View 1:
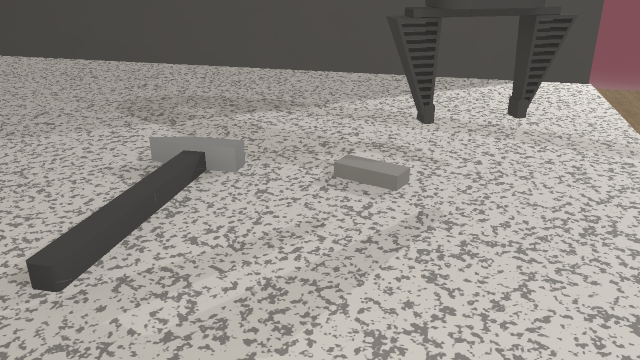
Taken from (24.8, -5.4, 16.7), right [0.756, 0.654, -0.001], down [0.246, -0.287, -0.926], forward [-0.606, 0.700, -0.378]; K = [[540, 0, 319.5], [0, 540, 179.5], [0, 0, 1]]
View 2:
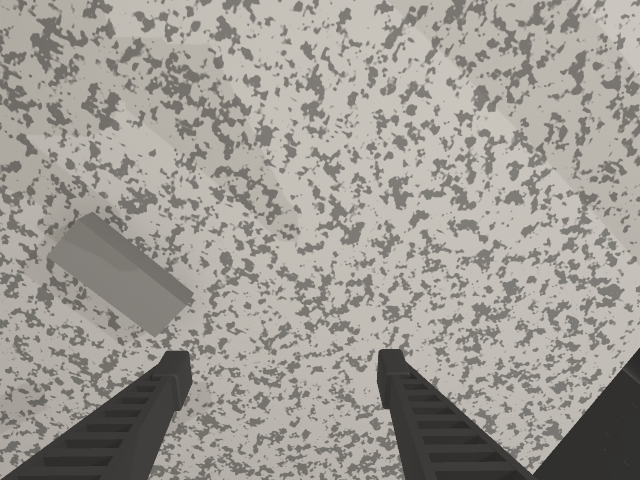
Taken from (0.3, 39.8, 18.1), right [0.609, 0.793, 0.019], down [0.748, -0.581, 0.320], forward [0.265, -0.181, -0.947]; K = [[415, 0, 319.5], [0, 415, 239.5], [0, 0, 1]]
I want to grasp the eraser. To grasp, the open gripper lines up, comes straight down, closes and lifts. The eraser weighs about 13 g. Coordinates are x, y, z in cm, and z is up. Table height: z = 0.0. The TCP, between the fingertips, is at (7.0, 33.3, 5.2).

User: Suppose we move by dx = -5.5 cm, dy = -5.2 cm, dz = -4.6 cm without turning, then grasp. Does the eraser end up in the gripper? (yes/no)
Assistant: yes
